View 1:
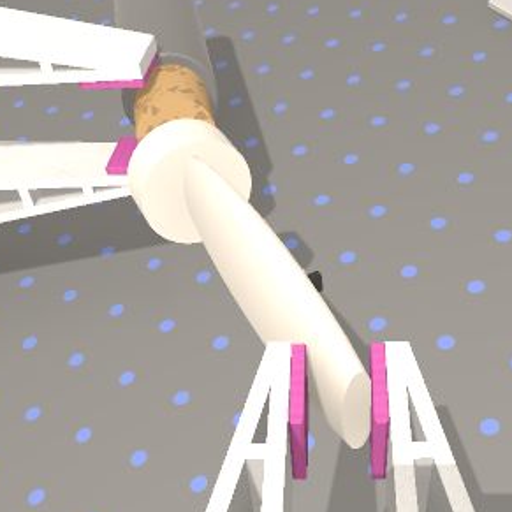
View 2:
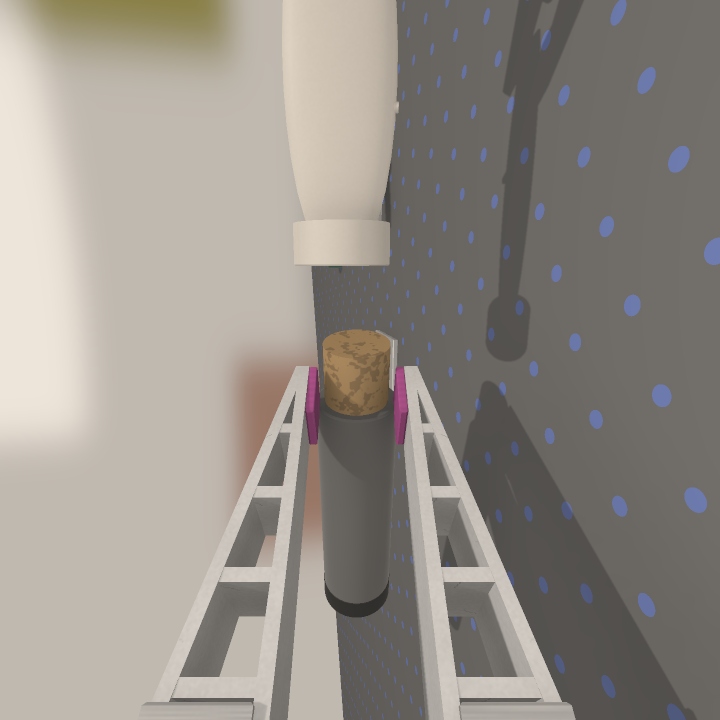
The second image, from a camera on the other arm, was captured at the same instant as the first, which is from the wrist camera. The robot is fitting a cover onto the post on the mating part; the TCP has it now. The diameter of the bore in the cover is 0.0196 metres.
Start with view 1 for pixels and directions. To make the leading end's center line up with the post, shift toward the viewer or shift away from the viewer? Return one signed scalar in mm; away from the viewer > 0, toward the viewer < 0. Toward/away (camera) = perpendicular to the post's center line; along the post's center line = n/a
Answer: 3.8
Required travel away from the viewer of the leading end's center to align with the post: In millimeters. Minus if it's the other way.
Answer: 3.8
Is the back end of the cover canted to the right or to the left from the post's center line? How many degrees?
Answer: 15.0° right
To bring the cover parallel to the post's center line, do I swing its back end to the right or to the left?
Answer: Left
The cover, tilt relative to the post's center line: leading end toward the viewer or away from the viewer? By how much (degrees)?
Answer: 1.1° away
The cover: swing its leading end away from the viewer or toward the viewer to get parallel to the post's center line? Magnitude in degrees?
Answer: 1.1° toward
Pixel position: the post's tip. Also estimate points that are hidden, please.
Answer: [176, 135]
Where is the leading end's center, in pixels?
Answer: [181, 171]
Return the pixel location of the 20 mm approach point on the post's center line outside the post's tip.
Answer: [184, 179]
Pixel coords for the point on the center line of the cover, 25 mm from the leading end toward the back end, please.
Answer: [223, 228]
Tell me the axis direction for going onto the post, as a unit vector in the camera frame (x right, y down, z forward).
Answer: [-0.21, -0.70, 0.68]
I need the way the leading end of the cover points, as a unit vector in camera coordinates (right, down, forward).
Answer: [-0.46, -0.62, 0.64]
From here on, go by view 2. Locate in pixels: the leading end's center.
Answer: [342, 265]
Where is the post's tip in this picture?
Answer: [356, 343]
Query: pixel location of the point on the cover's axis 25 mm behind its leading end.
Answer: [340, 162]
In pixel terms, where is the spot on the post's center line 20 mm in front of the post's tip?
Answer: [356, 274]
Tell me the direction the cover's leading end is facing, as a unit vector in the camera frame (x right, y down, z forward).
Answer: [0.00, 0.97, 0.23]
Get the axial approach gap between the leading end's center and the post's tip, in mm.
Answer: 22.4
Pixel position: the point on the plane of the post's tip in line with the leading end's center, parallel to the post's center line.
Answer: [343, 343]
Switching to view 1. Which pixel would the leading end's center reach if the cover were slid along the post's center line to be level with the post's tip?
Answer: [173, 121]
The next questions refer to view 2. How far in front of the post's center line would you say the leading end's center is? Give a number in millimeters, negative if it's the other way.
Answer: 0.0
